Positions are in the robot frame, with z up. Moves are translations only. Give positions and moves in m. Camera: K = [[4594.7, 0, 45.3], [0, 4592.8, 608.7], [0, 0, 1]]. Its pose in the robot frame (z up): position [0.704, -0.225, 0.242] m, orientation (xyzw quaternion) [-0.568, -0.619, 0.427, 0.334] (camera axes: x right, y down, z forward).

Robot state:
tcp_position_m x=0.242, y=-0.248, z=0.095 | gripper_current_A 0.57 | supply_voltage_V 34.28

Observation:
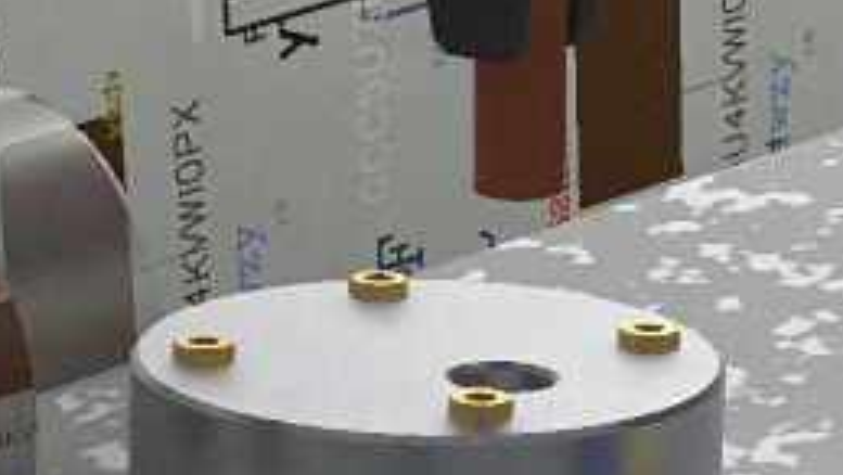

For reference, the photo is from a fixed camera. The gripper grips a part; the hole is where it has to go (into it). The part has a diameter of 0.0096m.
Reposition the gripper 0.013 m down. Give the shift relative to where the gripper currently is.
x=0.000, y=0.000, z=-0.013
